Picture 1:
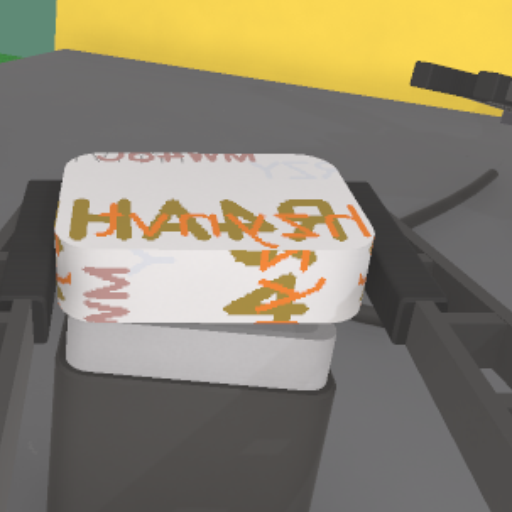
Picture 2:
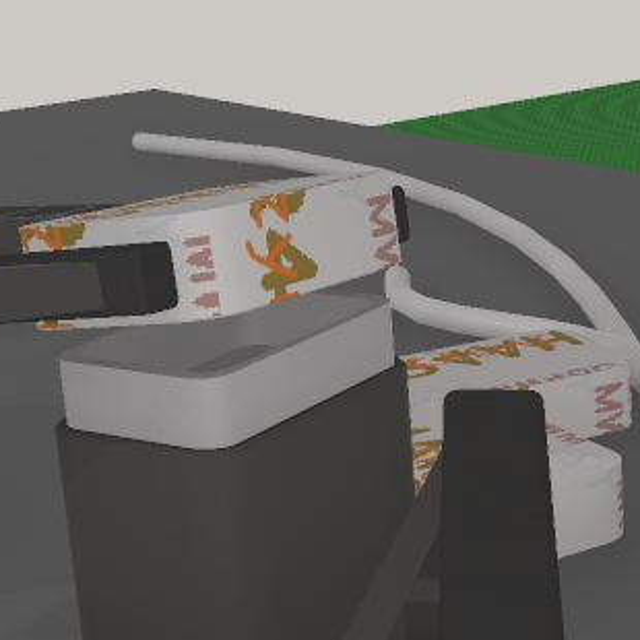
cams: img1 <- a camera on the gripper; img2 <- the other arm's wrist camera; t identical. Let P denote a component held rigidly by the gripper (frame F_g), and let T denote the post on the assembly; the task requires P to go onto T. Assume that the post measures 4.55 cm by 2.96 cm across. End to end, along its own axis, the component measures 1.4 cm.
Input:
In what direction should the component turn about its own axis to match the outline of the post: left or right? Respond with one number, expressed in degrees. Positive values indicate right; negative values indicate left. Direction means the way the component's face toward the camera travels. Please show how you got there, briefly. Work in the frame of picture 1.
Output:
Across its leading end, its midline runs from [62, 262] to [341, 263]
Matched to the post, that would run from [63, 259] to [343, 267]
So it's rolled about 2° right
Answer: -2
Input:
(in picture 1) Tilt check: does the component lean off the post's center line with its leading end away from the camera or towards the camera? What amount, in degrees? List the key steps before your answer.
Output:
Leading end at [202, 263]
10 mm back along its center line: [206, 215]
If it were straight, that would be at [209, 212]
The difference has a component of 2.9 px towards the camera
At about 2.07 px/mm, that's 2.9 / 2.07 = 1.4 mm
Its upper end leans asin(1.4 / 10) = 8° that way, so its leading end points away from the camera
Answer: 8° away
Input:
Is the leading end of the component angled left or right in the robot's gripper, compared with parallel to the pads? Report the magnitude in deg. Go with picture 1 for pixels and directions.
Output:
0°
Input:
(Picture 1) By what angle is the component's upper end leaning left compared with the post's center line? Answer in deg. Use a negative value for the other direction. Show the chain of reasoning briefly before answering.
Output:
Leading end at [202, 263]
10 mm back along its center line: [206, 215]
If it were straight, that would be at [209, 212]
The difference has a component of 3.0 px left
At about 5.73 px/mm, that's 3.0 / 5.73 = 0.5 mm
Its upper end leans asin(0.5 / 10) = 3° that way, so its leading end points right
Answer: +3
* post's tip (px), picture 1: [198, 287]
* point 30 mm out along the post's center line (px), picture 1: [219, 129]
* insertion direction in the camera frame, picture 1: [-0.09, 0.94, 0.33]
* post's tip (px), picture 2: [230, 326]
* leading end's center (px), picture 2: [227, 293]
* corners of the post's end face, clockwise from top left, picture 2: [44, 358], [246, 280], [401, 297], [211, 382]
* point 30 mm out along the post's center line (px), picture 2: [210, 120]
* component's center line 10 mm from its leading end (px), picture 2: [216, 225]
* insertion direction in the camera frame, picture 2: [0.05, 0.95, 0.31]
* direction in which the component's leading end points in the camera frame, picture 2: [0.13, 0.98, 0.18]
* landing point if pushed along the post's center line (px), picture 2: [230, 326]
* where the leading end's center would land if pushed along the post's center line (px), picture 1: [199, 287]
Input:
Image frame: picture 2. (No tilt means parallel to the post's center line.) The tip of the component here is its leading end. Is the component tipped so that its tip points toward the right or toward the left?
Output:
Its tip points toward the right.
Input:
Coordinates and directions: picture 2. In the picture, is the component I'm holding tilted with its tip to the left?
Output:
No
